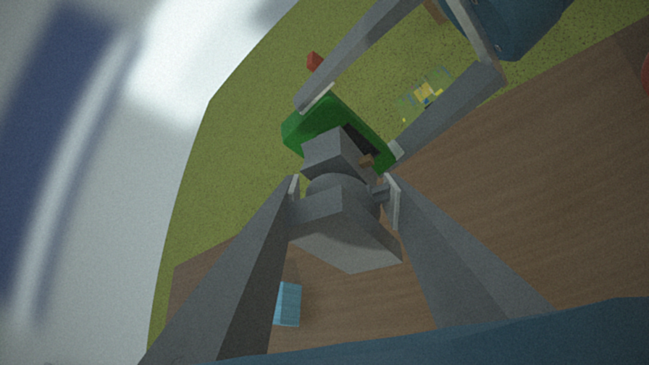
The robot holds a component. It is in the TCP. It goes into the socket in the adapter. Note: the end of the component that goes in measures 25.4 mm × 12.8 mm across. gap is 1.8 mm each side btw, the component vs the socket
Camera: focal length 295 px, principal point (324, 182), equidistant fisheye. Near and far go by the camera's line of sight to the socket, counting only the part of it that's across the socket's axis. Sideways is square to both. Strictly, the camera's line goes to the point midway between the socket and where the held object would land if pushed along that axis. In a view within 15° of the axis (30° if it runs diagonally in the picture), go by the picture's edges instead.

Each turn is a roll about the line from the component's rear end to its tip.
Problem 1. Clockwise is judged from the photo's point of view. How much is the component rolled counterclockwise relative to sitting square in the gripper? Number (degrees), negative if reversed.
31.2
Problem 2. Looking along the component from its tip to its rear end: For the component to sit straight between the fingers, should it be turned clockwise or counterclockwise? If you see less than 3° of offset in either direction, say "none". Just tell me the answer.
Counterclockwise
